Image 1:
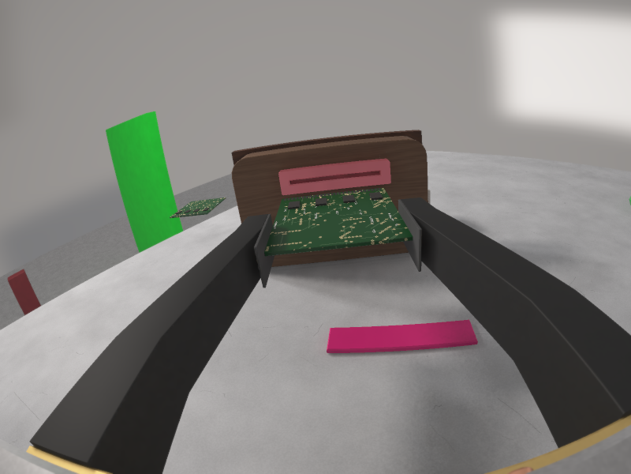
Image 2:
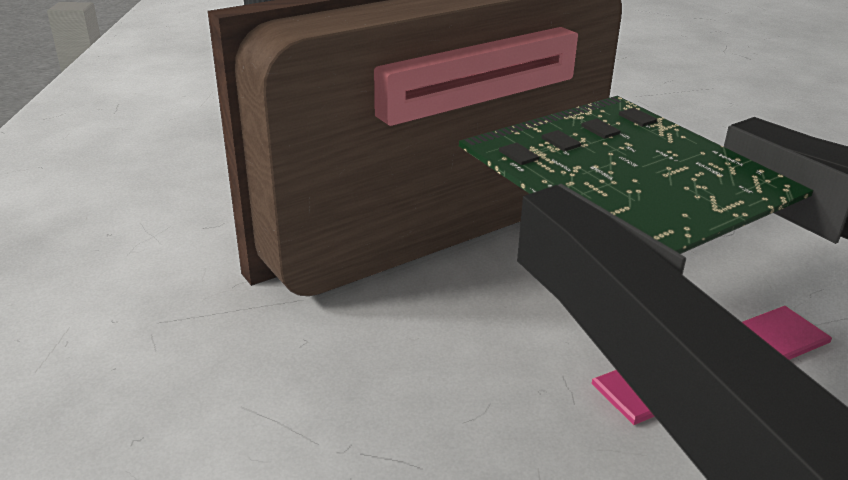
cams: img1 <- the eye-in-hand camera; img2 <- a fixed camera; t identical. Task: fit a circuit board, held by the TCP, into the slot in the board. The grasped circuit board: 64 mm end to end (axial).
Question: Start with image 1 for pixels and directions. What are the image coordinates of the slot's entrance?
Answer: [335, 177]
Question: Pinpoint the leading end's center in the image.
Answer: [332, 194]
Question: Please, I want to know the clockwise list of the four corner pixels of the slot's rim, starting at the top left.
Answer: [289, 180], [380, 170], [380, 174], [290, 184]
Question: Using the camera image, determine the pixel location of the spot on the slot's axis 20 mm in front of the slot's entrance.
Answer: [336, 185]
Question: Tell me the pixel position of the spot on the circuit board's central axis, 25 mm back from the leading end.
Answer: [334, 210]
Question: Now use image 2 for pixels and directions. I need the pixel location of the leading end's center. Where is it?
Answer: [542, 119]
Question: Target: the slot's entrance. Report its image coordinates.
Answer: [488, 76]
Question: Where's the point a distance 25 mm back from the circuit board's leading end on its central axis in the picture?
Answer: [608, 156]
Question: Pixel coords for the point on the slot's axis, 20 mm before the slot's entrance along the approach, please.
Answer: [532, 98]
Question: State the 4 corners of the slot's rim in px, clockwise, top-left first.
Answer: [406, 92], [561, 55], [560, 63], [406, 100]
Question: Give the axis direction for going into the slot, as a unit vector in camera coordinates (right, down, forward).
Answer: [-0.56, -0.45, 0.70]
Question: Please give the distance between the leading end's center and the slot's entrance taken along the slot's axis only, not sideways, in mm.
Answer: 28
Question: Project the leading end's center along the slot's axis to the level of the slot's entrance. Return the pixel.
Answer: [480, 86]
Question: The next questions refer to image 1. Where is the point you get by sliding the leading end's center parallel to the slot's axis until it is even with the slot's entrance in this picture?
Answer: [331, 182]
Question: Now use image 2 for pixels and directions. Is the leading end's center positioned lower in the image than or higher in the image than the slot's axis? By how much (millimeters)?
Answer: 4 mm lower
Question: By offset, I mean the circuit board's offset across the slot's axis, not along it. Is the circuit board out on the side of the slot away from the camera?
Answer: No
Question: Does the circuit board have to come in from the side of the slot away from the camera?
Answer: No
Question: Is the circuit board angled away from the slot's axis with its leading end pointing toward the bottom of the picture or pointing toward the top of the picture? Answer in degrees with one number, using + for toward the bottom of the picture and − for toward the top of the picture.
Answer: -1.3
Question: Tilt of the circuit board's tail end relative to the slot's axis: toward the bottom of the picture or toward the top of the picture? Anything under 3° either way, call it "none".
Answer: none
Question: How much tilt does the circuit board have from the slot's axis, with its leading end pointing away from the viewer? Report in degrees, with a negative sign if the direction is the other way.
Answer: -0.8
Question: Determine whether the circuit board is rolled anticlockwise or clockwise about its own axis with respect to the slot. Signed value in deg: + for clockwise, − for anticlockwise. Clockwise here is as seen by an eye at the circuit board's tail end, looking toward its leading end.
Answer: -0.1
